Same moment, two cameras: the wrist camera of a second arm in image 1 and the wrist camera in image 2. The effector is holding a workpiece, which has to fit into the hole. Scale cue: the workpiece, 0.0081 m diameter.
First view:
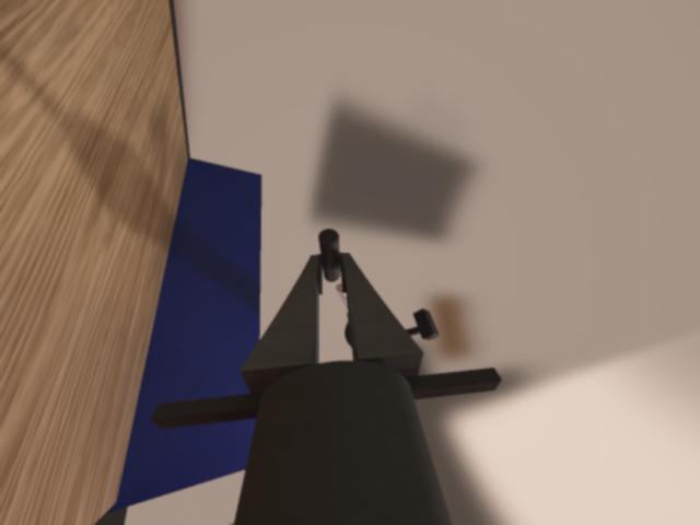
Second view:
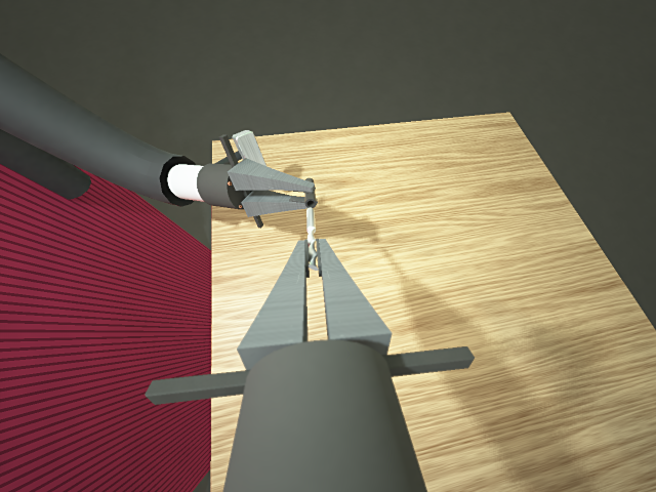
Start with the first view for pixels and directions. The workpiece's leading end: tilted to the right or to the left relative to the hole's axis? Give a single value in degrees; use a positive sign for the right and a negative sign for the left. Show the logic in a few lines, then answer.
Leading end at (340, 286)
20 mm back along its center line: (344, 295)
If it were straight, that would be at (340, 295)
The difference has a component of 4.0 px to the right
At about 1.04 px/mm, that's 4.0 / 1.04 = 3.8 mm
Its tail end leans asin(3.8 / 20) = 11° that way, so its leading end points to the left
Answer: -11
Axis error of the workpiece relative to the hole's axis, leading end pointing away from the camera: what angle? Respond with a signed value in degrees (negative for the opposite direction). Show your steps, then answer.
Leading end at (340, 286)
20 mm back along its center line: (344, 295)
If it were straight, that would be at (340, 295)
The difference has a component of 0.3 px further from the camera
At about 0.96 px/mm, that's 0.3 / 0.96 = 0.3 mm
Its tail end leans asin(0.3 / 20) = 1° that way, so its leading end points nearer to the camera
Answer: -1
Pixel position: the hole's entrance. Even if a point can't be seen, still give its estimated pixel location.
(331, 274)
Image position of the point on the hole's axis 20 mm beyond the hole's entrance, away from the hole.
(332, 285)
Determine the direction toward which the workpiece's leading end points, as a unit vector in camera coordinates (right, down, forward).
[-0.15, -0.48, -0.86]
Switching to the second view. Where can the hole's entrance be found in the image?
(310, 203)
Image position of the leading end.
(310, 210)
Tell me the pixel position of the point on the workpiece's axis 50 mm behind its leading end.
(311, 234)
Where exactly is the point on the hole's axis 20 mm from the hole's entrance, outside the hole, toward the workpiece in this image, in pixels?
(311, 213)
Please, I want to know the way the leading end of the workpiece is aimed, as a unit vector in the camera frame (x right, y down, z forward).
[-0.10, -0.55, 0.83]
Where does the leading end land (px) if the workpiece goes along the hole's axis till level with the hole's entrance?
(309, 198)
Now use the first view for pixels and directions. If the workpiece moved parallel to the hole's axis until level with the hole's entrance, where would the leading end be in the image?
(339, 274)
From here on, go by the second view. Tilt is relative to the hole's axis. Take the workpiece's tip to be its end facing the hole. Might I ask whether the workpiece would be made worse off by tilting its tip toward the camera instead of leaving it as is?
No
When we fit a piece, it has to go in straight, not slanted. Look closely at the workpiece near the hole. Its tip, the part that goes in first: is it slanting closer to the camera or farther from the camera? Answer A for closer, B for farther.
B
